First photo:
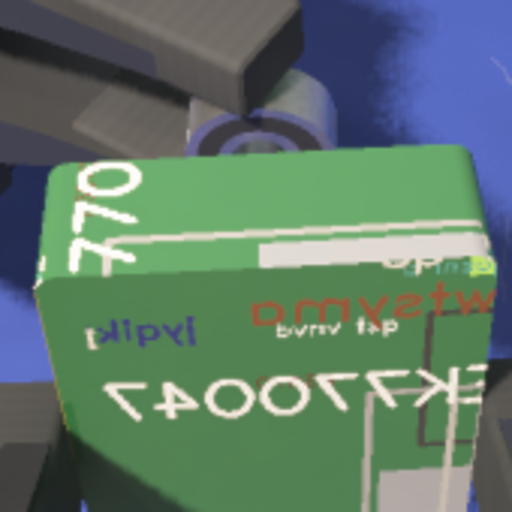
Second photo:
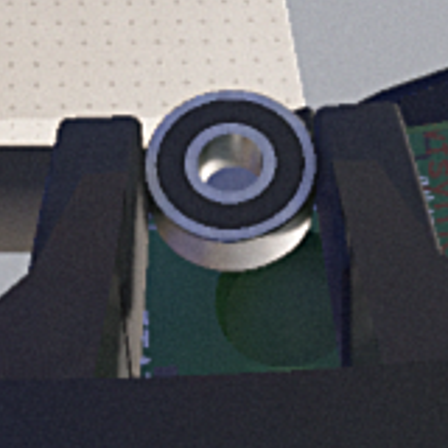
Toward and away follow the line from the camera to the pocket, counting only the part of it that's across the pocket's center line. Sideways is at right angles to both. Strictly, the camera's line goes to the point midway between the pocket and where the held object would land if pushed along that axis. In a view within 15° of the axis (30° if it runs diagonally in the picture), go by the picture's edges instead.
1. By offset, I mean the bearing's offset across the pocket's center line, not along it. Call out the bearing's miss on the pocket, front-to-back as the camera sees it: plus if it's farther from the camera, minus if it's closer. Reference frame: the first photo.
+1.6 mm

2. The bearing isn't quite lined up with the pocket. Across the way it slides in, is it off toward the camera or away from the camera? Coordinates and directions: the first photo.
away

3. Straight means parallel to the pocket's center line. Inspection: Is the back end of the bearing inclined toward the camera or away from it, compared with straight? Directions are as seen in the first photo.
The back end is inclined 9° toward the camera.

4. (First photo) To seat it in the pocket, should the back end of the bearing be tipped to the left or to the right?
left

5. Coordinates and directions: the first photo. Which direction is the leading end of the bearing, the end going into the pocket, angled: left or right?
left

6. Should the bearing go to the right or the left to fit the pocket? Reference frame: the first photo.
It should go to the left.

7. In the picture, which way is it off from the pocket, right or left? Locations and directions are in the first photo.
right

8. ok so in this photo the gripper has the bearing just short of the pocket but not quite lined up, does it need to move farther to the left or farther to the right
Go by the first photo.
farther to the left
